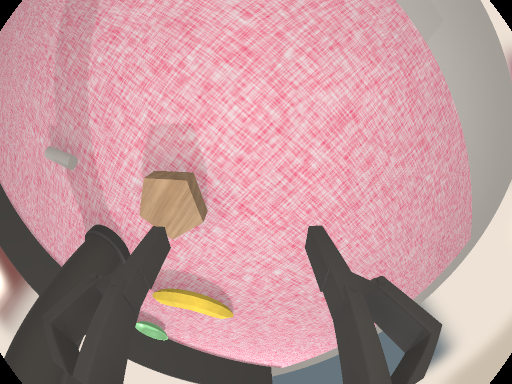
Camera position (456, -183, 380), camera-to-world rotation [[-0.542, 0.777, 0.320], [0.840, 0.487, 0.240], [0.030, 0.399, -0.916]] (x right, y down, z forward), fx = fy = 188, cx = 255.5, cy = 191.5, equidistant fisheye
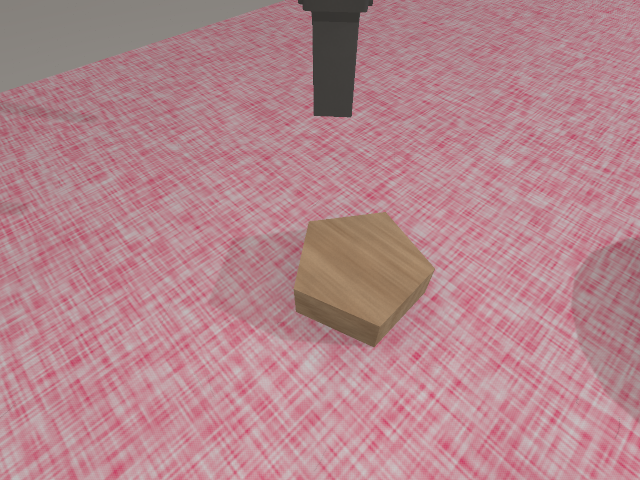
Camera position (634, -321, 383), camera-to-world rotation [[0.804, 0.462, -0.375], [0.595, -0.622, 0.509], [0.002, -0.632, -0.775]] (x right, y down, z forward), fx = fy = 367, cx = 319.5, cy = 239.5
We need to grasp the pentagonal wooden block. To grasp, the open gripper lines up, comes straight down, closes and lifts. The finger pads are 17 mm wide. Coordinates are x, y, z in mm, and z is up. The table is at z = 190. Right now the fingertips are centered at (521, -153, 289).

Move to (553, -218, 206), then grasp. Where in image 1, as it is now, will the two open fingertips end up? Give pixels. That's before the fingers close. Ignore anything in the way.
(138, 182) and (213, 180)

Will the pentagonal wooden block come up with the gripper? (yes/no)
yes

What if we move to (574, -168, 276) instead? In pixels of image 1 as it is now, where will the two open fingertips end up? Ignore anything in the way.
(142, 259) and (243, 265)

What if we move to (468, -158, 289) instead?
(193, 164) and (356, 164)
